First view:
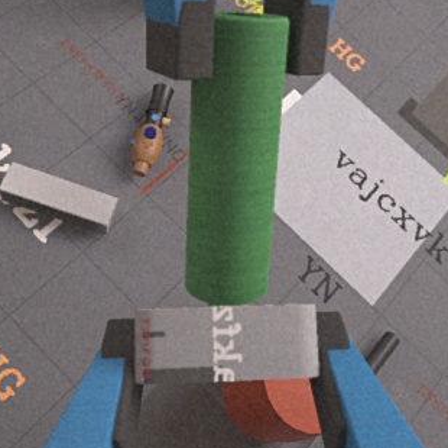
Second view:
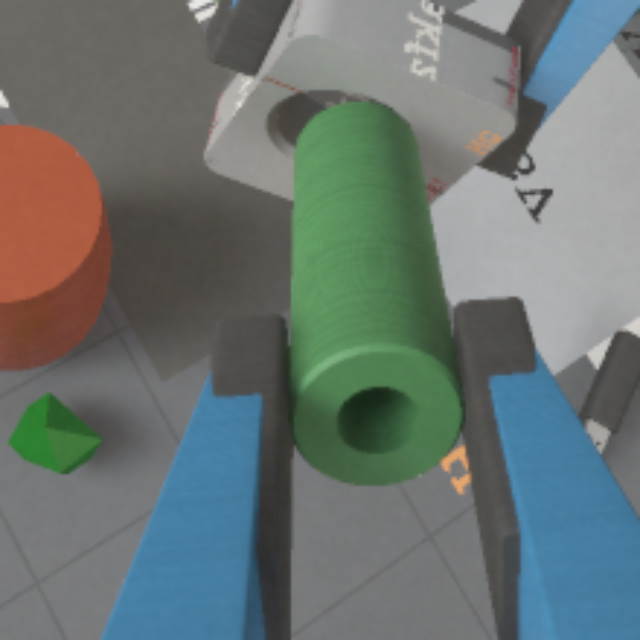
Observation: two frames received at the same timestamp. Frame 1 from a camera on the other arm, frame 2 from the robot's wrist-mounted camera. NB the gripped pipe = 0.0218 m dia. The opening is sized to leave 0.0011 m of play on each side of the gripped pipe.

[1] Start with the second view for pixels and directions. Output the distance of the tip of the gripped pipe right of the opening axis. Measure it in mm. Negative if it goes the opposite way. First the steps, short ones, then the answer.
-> Leading end at (357, 158), opening at (340, 135)
Gap along the axis ≈ 5.7 mm
Pushed straight in, it lands at (361, 131)
Its miss has a component of 19.7 px right
Scale that way ≈ 5.64 px/mm
Offset = 19.7 / 5.64 = 3.5 mm
=> 3.5
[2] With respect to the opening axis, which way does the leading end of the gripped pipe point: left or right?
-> Left
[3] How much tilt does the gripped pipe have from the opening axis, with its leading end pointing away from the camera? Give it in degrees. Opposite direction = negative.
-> 30
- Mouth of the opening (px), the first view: (236, 306)
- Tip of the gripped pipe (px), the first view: (226, 284)
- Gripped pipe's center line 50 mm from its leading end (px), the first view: (236, 95)
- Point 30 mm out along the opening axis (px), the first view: (232, 195)
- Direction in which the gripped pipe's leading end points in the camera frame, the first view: [-0.06, 0.95, 0.32]
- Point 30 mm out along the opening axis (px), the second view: (313, 286)
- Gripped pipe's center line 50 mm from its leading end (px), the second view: (370, 330)
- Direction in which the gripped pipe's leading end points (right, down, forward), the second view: [-0.09, -0.39, 0.91]
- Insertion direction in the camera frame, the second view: [0.11, -0.78, 0.62]
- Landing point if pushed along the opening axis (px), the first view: (226, 306)
